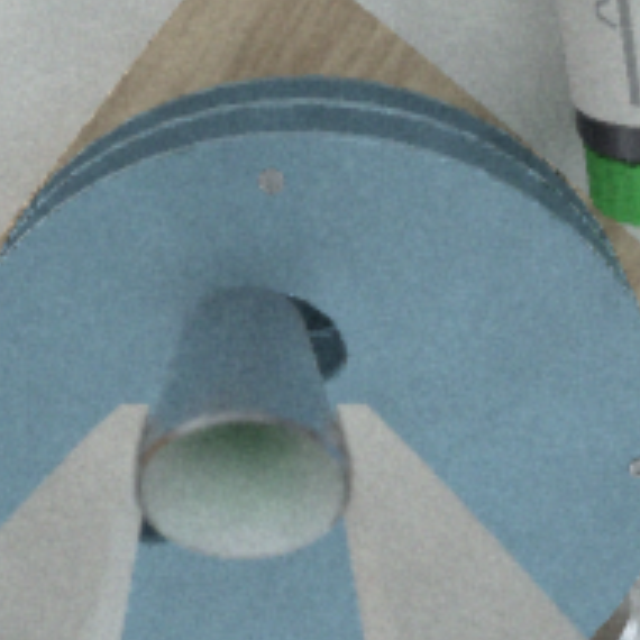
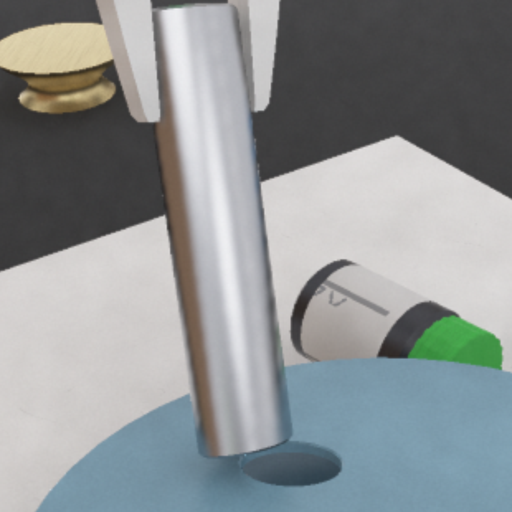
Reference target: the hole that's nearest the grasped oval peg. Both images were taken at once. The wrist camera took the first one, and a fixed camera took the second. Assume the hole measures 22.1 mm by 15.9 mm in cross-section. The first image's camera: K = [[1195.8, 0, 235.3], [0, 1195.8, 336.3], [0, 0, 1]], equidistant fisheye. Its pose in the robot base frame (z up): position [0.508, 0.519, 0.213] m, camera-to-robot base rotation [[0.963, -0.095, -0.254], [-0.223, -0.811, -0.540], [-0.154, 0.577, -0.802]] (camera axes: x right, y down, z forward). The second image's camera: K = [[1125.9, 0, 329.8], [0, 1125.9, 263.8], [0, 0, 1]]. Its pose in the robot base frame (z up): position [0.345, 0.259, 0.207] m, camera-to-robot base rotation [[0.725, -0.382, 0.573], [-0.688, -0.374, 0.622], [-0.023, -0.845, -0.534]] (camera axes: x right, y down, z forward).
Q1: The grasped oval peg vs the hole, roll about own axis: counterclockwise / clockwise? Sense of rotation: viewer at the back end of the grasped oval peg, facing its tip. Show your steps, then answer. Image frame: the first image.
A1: Across its tip, its midline runs from (185, 328) to (299, 328)
Matched to the hole, that would run from (198, 293) to (287, 363)
So it's rolled about 39° counterclockwise
So: Counterclockwise

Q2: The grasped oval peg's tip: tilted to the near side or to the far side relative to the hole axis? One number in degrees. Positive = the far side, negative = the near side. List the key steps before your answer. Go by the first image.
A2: Tip at (242, 328)
50 mm back along its center line: (242, 392)
If it were straight, that would be at (216, 505)
The difference has a component of 101.8 px to the near side
At about 5.96 px/mm, that's 101.8 / 5.96 = 17.1 mm
Its back end leans asin(17.1 / 50) = 20° that way, so its tip points to the far side
So: 20

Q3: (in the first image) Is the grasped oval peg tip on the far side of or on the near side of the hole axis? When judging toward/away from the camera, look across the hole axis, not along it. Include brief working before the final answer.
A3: The first image: tip at (242, 328), hole at (290, 340)
The second image: tip at (246, 445), hole at (291, 463)
Let g be the gap along the axis, d the offset away from the first image's camera, and s the offset to the right in the first image
s ≈ -8.6 mm
In the first image it looks -1.4 mm out along the axis: 0.5 g + 0.86 d + 0.03 s = -1.4
In the second image it looks 4.0 mm out along the axis: 0.82 g - 0.53 d + 0.23 s = 4.0
Solving: g = 4.7 mm, d = -4.0 mm
So: Near side
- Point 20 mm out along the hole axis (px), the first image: (285, 401)
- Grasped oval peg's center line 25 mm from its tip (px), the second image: (231, 331)
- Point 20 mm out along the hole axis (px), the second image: (289, 383)
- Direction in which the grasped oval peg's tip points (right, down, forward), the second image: [0.12, 0.99, 0.10]
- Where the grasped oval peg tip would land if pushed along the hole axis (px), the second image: (247, 463)
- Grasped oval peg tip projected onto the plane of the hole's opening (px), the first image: (244, 315)

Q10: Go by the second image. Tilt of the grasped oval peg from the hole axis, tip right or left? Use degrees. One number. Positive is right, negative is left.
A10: 5

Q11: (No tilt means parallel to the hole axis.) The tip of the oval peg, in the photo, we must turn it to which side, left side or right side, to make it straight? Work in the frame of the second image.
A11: left
